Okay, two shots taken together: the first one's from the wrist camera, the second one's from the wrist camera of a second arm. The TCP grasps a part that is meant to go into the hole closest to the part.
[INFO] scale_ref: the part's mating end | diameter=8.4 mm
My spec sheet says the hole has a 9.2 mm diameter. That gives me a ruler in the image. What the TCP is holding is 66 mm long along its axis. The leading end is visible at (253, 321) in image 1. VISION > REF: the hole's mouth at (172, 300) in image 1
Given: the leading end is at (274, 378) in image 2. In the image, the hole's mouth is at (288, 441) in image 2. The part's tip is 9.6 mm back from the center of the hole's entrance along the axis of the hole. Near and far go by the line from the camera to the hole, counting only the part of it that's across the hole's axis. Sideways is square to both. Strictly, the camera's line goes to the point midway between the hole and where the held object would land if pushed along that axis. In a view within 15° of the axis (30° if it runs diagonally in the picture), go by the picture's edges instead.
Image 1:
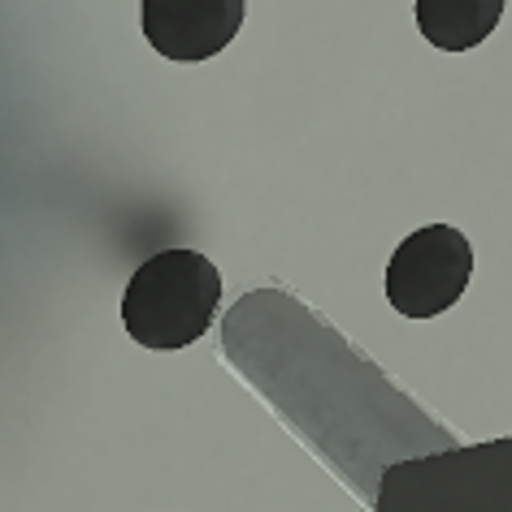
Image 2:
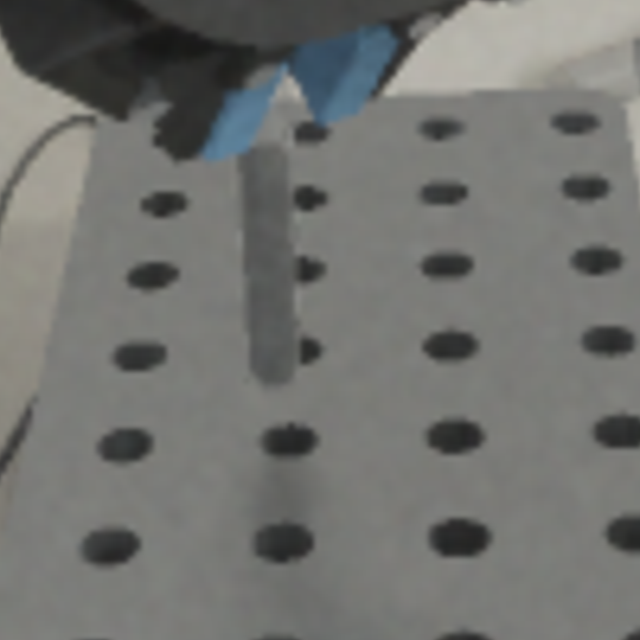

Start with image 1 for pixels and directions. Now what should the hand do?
Shift the part 3 mm toward the bottom of the picture and 1 mm to the near side. Then push it straight in.
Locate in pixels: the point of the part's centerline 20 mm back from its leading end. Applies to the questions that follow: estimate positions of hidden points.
(371, 432)
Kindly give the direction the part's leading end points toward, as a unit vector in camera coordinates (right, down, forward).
[-0.53, -0.33, 0.78]
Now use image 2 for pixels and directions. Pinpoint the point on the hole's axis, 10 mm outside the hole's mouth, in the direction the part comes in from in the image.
(285, 385)
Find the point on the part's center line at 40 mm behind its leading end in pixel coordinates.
(262, 134)
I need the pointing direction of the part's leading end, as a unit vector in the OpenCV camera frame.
[0.05, 0.71, 0.70]
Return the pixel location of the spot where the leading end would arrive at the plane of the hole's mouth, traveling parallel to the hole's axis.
(278, 431)
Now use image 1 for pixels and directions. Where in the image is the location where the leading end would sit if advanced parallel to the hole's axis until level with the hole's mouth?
(202, 278)
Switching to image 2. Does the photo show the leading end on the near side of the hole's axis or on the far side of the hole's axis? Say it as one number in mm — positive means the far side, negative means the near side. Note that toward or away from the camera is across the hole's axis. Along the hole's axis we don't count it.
3
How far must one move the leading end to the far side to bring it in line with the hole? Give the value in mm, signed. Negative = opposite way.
-3
